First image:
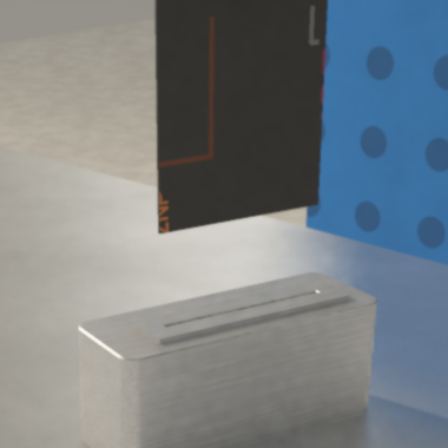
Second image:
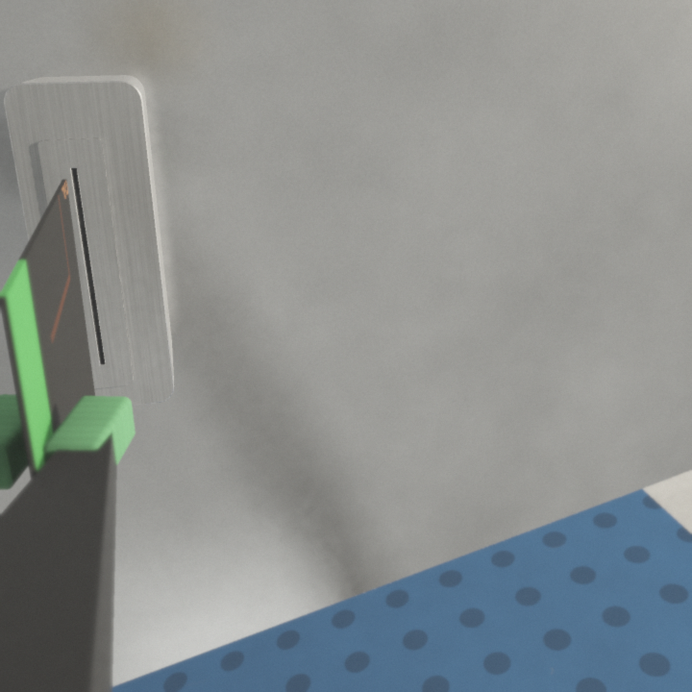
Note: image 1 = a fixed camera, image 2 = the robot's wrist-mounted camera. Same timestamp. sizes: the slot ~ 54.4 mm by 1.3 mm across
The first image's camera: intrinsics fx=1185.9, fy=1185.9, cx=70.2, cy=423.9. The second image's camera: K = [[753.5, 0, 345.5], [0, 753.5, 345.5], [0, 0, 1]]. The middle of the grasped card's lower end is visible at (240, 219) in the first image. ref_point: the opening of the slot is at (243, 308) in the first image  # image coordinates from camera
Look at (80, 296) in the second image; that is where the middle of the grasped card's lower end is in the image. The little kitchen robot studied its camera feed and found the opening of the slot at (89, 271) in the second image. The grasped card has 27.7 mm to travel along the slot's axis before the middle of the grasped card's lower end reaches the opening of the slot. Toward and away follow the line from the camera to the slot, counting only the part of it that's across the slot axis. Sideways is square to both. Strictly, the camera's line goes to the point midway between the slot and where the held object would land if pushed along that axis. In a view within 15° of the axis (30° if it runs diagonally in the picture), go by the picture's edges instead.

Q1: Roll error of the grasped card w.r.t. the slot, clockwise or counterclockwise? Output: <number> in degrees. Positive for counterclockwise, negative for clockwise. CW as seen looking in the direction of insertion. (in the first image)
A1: -1
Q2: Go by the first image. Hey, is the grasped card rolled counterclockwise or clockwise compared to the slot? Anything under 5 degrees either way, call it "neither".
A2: neither
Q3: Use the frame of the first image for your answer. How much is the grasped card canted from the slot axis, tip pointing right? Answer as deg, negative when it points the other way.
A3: 1
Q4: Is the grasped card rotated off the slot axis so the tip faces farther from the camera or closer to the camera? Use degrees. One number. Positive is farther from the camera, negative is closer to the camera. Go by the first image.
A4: -1
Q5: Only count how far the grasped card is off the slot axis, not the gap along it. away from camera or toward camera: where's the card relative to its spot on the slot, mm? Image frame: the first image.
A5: toward camera, 1 mm
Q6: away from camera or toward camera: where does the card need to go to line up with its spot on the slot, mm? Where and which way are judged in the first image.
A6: away from camera, 1 mm
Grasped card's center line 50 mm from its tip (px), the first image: (243, 38)
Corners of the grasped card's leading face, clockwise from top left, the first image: (162, 233), (312, 205), (314, 205), (163, 233)
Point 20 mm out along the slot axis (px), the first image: (245, 243)
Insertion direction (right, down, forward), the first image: [0.03, 0.89, 0.45]
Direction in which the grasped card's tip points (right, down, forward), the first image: [0.04, 0.90, 0.43]
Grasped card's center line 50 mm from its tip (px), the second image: (61, 382)
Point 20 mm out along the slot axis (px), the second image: (82, 293)
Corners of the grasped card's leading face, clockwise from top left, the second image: (63, 185), (67, 185), (95, 395), (91, 395)
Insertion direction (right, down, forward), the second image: [-0.23, -0.36, 0.90]
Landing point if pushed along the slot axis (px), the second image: (89, 264)
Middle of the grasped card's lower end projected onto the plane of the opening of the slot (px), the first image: (237, 308)
